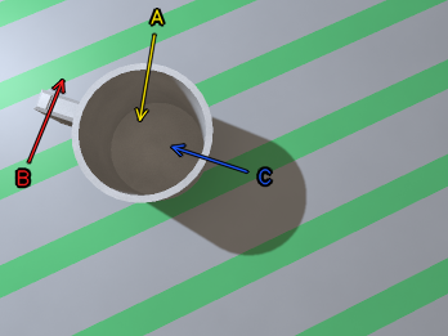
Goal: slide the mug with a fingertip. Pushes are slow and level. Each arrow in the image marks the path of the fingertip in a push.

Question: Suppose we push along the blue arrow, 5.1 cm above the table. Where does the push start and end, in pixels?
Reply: From (247, 171) to (172, 147)

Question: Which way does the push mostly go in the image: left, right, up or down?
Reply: left

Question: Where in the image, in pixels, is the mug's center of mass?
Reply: (143, 139)

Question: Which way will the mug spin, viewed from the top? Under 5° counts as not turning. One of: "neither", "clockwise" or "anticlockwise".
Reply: neither
